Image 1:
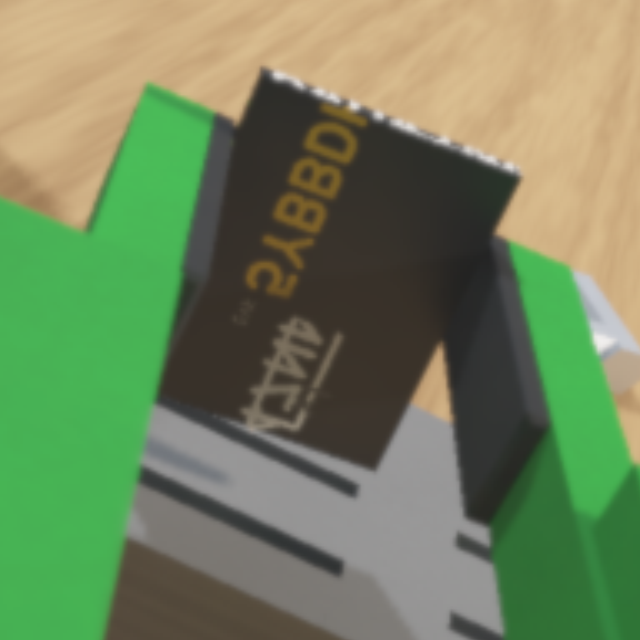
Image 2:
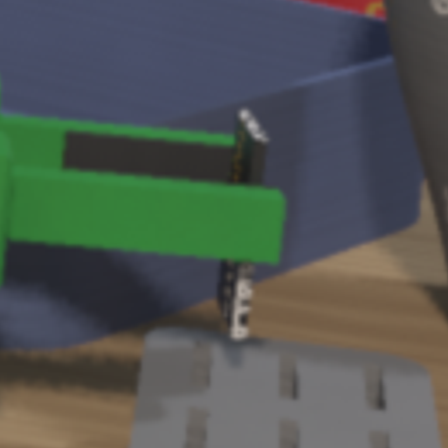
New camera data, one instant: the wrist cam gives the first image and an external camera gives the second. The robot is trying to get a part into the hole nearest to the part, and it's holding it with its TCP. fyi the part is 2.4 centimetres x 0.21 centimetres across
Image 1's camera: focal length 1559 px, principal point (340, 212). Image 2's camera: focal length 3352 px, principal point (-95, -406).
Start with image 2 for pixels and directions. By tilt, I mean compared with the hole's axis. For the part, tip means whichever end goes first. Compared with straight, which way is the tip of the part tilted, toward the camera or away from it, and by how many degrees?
Toward the camera, 3°

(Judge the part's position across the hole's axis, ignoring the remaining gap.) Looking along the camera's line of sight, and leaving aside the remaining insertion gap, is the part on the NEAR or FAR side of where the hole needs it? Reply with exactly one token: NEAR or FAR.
FAR

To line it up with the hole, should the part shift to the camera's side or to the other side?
the camera's side

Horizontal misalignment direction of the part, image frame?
right

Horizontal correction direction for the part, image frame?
left

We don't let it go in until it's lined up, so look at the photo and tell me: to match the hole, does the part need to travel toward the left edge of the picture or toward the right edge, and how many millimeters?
Toward the left edge, 4 mm
